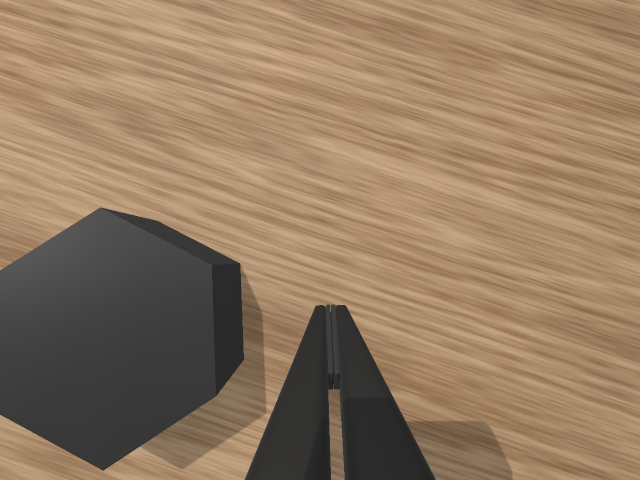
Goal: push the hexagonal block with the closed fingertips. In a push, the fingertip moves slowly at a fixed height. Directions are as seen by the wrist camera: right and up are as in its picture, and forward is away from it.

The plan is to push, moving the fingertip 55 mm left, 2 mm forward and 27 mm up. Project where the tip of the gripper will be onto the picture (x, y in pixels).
[187, 240]

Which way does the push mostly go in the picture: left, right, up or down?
left

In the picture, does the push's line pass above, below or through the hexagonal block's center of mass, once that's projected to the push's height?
Above it

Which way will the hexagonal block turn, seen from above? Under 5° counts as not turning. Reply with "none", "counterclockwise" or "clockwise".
counterclockwise
